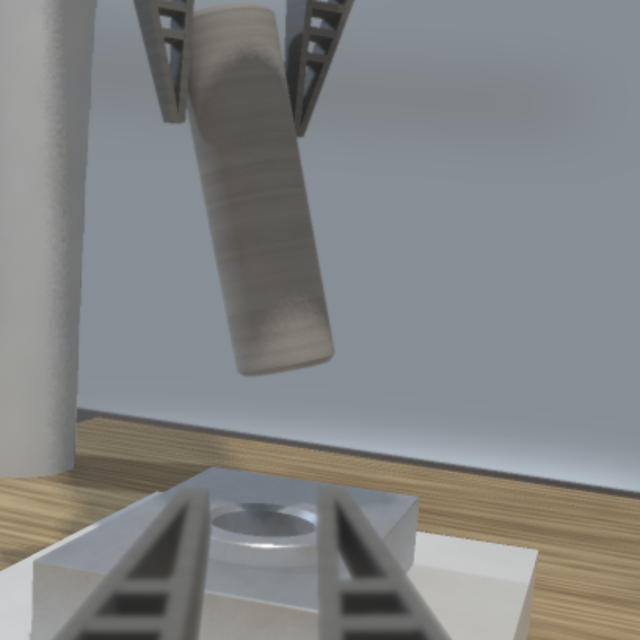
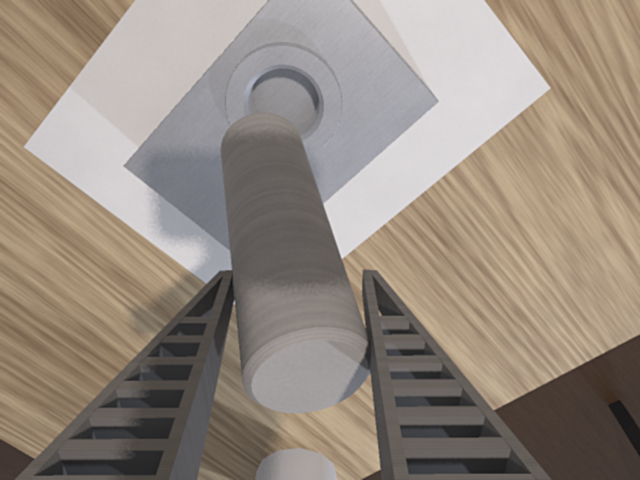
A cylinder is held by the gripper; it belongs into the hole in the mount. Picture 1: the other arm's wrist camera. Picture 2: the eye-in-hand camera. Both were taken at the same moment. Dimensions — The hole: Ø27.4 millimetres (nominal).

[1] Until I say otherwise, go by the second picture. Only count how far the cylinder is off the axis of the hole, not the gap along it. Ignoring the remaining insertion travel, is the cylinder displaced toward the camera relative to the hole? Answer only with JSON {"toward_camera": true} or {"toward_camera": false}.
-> {"toward_camera": false}
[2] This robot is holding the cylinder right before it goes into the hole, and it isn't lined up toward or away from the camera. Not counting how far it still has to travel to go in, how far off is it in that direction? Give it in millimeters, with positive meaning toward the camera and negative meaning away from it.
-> -3.3 mm
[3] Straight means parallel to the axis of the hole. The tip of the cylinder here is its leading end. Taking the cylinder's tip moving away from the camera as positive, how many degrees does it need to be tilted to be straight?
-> 7°
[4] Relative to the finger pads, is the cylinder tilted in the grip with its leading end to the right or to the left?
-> Left
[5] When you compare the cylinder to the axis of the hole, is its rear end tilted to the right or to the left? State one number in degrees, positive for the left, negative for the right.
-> -13
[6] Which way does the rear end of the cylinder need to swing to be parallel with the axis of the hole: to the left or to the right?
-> Left
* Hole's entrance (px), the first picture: [264, 519]
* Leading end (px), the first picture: [287, 368]
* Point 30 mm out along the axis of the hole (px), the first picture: [272, 406]
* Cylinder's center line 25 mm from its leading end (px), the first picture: [269, 271]
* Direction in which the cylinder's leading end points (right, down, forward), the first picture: [0.18, 0.98, 0.13]
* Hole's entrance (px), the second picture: [283, 106]
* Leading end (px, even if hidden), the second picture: [261, 147]
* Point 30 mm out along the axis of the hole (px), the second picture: [278, 131]
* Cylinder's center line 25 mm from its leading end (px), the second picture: [271, 192]
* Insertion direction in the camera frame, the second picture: [0.00, -0.50, 0.86]
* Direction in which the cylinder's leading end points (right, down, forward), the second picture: [-0.19, -0.63, 0.75]
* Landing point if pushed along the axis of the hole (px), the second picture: [271, 111]
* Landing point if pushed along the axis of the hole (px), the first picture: [277, 515]
